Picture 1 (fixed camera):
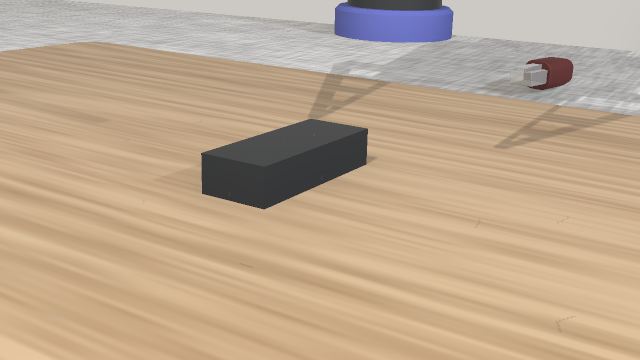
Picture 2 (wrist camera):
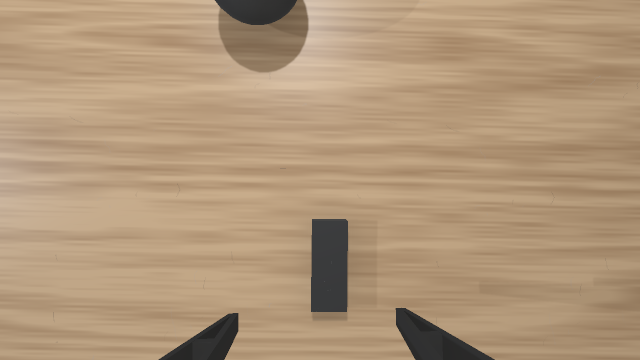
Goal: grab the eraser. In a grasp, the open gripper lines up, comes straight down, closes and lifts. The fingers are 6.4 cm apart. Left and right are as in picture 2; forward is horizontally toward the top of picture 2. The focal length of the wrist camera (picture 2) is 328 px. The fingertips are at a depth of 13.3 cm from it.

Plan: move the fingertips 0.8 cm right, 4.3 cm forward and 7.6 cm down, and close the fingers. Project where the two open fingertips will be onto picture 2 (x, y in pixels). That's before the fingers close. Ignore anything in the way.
[279, 206] and [378, 203]

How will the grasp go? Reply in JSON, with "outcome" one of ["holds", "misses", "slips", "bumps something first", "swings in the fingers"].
{"outcome": "misses"}

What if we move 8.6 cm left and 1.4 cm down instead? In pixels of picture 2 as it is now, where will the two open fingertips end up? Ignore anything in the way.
[50, 310] and [195, 305]

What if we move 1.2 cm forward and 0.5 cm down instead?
[241, 288] and [392, 284]

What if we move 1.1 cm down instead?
[244, 312] and [390, 307]

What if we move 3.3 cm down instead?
[253, 295] and [379, 291]

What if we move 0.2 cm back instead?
[238, 326] and [395, 320]

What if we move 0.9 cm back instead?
[238, 344] and [396, 338]

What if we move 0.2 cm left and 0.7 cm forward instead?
[233, 303] and [390, 298]
